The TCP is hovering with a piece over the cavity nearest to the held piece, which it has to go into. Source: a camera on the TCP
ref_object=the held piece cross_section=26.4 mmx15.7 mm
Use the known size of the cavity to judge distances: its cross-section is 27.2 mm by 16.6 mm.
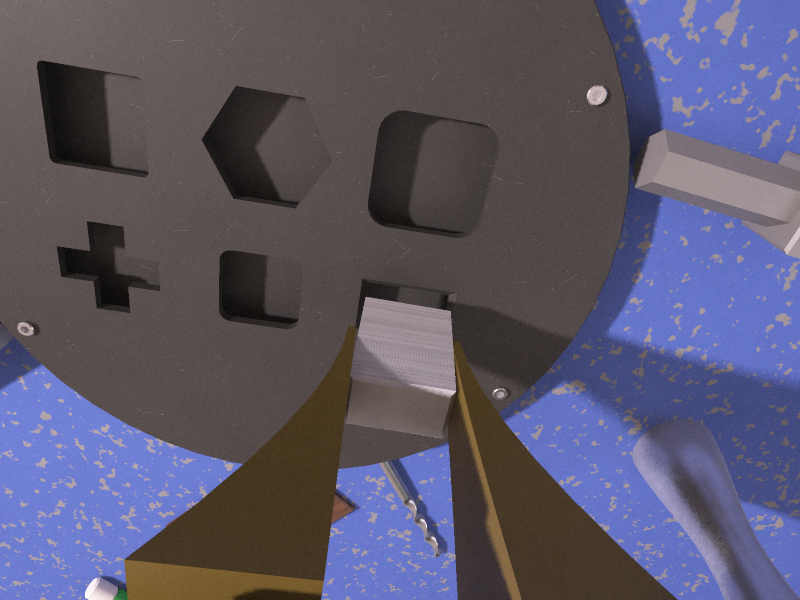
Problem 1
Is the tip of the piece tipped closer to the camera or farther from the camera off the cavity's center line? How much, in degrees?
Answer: 0°
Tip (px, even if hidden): (404, 323)
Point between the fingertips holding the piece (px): (401, 350)
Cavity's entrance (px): (404, 312)
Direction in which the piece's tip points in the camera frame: [0.04, -0.49, 0.87]
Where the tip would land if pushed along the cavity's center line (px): (404, 306)
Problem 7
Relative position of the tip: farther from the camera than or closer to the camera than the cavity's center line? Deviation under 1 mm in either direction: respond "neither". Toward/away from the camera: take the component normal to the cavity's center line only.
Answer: Closer
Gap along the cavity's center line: 11 mm
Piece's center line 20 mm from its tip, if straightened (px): (404, 361)
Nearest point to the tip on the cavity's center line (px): (404, 330)
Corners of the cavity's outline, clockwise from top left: (367, 284), (450, 297), (439, 338), (361, 327)
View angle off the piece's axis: 32°
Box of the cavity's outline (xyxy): [361, 284, 450, 338]
